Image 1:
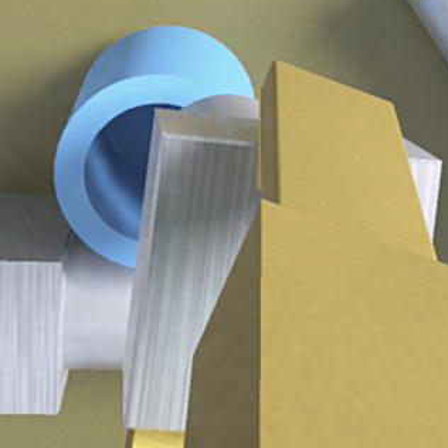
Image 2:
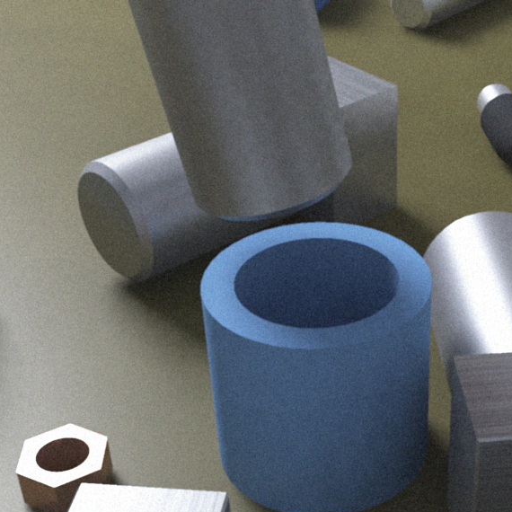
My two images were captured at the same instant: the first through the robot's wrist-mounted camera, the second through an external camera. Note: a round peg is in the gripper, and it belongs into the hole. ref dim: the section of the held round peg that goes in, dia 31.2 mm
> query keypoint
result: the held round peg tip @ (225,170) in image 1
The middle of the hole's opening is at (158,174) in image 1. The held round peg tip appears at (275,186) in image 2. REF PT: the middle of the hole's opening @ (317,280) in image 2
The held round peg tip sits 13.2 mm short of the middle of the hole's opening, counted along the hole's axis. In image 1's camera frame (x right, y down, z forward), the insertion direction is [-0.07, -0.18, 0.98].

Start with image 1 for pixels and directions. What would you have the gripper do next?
Tilt the round peg's back end 4° to the left and 11° further from the camera, pivoting on its tip. Shift the round peg 14 mm to the left and 7 mm further from the camera. Then guide it straight in.
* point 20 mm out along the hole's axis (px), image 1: (153,213)
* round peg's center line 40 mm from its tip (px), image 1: (248,217)
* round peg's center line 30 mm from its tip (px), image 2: (232,36)
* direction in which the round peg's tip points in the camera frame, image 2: [0.19, 0.82, 0.54]
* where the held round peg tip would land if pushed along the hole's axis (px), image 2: (279,245)
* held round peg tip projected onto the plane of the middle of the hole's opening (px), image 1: (224,147)
